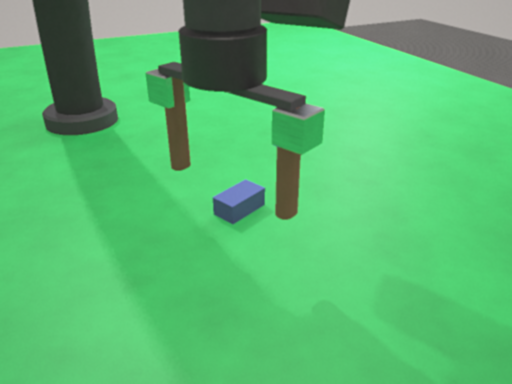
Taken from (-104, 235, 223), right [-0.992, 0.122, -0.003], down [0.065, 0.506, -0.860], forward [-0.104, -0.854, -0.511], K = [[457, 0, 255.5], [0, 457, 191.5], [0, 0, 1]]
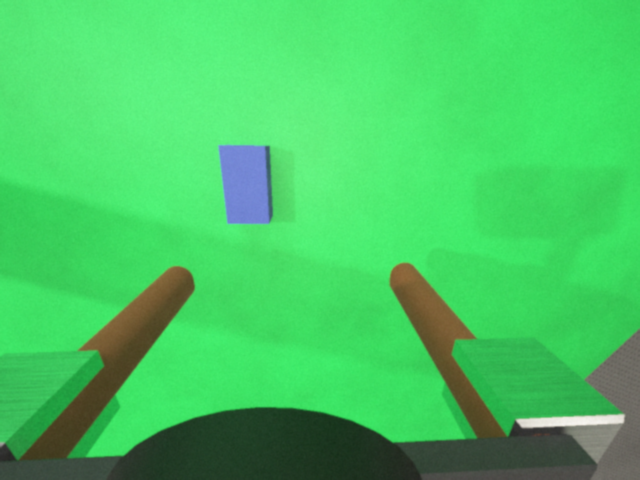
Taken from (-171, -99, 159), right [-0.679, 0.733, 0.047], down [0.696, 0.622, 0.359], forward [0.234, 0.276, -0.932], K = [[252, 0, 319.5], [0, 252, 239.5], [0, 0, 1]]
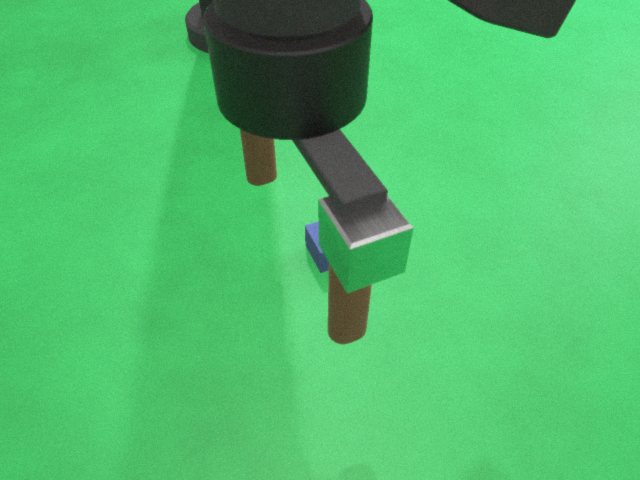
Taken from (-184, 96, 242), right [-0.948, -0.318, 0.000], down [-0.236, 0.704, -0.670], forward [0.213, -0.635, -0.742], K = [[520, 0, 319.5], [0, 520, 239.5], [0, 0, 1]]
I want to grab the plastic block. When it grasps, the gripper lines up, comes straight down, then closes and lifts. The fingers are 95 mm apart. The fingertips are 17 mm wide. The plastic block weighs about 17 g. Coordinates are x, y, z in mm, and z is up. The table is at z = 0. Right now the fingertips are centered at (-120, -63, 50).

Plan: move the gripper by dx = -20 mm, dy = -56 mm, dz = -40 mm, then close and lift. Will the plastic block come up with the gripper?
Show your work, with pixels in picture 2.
Open fingertips: (157, 160) and (329, 160)
Their height above the table: 10 mm
Way in: clear.
The fingers overlap it by 8 mm from their tips.
Width at the pads: 23 mm
Once gripped, the pads press on it head-on.
Weight: about 17 g
Center of mass: (248, 184), 15 mm horizontally from the middle of where it's gripped
The pads can hold that.
Answer: Yes.

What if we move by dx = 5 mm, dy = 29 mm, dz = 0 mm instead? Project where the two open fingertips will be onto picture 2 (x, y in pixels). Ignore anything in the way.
(238, 319) and (417, 314)

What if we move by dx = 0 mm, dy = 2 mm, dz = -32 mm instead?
(219, 255) and (375, 253)

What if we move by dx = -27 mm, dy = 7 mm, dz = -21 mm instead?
(250, 234) and (421, 232)

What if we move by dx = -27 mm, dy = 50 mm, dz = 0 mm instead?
(309, 302) and (488, 298)
